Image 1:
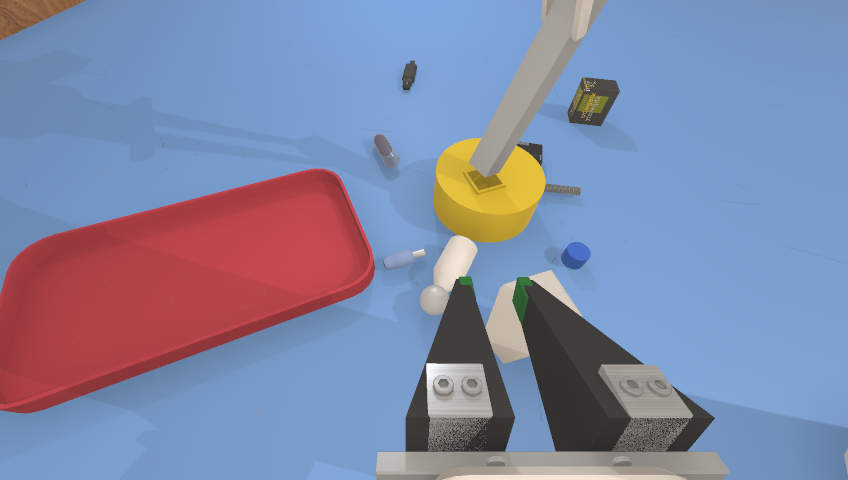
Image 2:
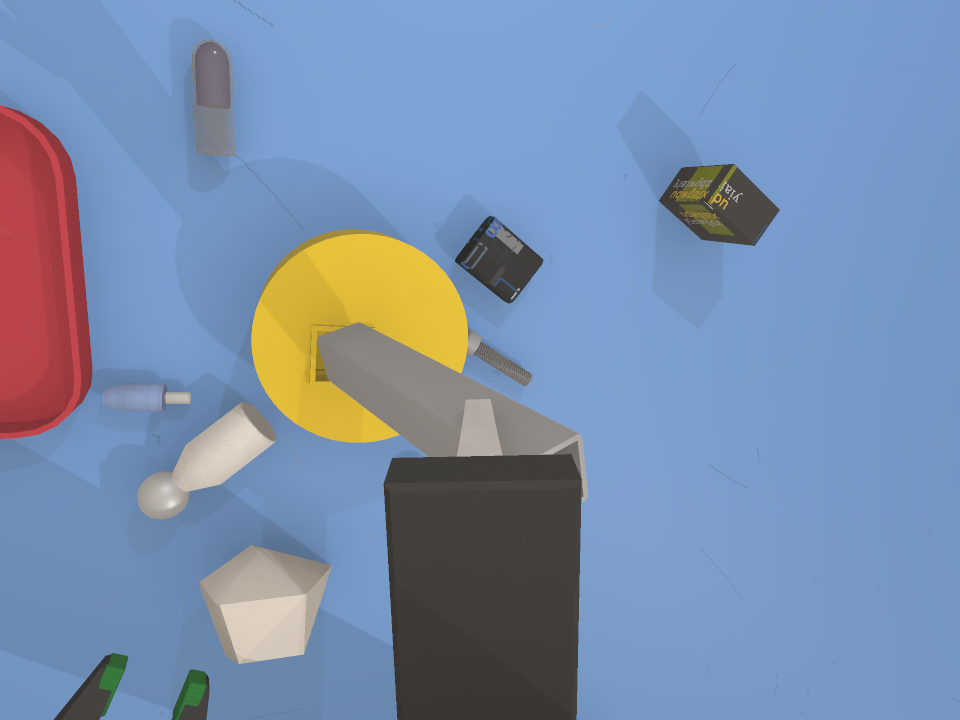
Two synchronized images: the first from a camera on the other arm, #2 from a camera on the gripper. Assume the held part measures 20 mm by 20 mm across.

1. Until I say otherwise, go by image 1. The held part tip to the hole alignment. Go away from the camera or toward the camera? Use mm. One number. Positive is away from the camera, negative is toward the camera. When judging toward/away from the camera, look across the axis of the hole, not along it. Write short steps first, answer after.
Image 1: tip at [484, 167], hole at [484, 178]
Image 2: tip at [345, 351], hole at [342, 357]
Let g be the gap along the axis, d the offset away from image 1's camera, and s the offset to the right in image 1
s ≈ -2.5 mm
In image 1 it looks 8.2 mm out along the axis: 0.74 g + 0.67 d = 8.2
In image 2 it looks 1.6 mm across the axis (right is positive): 0.83 d + 0.56 s = 1.6
Solving: g = 7.8 mm, d = 3.6 mm
=> -3.6
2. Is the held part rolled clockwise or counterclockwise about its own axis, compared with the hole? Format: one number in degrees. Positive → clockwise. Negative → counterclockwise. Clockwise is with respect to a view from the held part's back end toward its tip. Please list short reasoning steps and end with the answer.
Across its tip, its midline runs from [475, 159] to [492, 175]
Matched to the hole, that would run from [478, 159] to [490, 175]
So it's rolled about 18° counterclockwise
=> -18
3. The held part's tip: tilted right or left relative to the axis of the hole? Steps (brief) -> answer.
Tip at [484, 167]
50 mm back along its center line: [516, 111]
If it were straight, that would be at [498, 111]
The difference has a component of 18.2 px right
At about 1.46 px/mm, that's 18.2 / 1.46 = 12.5 mm
Its back end leans asin(12.5 / 50) = 14° that way, so its tip points left
=> Left
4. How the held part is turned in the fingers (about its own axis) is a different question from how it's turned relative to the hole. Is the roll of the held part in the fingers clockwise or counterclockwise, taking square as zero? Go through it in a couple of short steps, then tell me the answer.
Across its tip, its midline runs from [475, 159] to [492, 175]
Square in the fingers, that would run from [477, 159] to [490, 175]
So it's rolled about 13° counterclockwise
=> Counterclockwise
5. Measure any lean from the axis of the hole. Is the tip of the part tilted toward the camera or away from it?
toward
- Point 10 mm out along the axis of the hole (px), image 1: [486, 168]
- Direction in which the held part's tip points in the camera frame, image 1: [-0.32, 0.63, 0.71]
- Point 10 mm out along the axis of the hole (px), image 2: [344, 363]
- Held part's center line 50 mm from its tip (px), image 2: [401, 386]
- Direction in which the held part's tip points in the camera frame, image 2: [-0.56, -0.26, 0.79]
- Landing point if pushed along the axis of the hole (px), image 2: [343, 347]
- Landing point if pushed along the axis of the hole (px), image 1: [482, 174]
